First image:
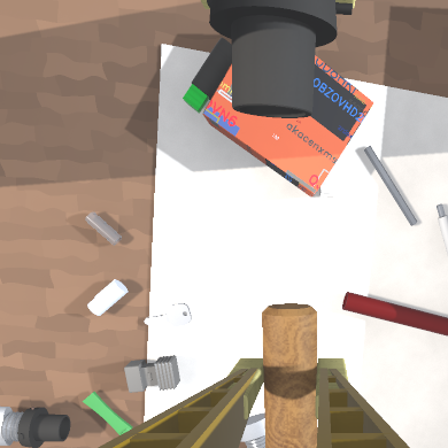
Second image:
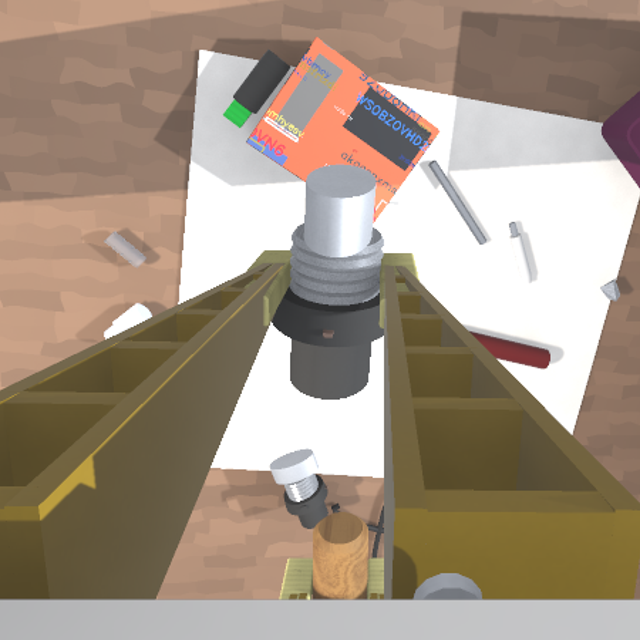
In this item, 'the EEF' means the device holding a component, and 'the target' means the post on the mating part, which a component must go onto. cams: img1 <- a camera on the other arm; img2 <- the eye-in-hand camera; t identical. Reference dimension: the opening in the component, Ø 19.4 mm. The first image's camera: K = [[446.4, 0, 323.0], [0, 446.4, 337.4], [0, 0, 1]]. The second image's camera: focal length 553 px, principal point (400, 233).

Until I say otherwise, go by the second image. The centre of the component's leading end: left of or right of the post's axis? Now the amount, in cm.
Left, 0.40 cm
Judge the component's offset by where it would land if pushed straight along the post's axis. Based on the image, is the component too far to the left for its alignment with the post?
Yes
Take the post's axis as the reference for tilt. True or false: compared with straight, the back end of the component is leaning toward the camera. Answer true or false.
true
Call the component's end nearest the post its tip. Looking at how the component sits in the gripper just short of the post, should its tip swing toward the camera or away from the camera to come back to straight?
Its tip should swing 7° toward the camera.
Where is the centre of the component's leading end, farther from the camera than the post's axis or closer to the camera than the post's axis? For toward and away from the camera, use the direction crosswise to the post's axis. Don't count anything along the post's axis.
Closer
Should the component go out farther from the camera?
Yes
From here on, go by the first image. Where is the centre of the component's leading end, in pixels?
(272, 112)
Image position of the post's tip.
(289, 306)
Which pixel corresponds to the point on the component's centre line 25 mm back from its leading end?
(274, 11)
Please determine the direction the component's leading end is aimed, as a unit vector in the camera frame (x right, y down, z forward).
[-0.06, 0.95, 0.32]
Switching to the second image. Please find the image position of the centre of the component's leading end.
(329, 376)
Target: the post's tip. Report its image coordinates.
(340, 527)
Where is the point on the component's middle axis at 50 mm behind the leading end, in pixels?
(339, 216)
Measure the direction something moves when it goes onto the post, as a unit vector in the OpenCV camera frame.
[-0.03, 0.98, 0.21]
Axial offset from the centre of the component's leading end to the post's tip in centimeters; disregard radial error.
5.85 cm
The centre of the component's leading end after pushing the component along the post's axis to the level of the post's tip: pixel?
(328, 544)
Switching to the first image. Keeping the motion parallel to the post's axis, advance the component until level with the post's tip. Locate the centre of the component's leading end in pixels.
(276, 309)
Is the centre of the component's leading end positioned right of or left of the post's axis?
Left
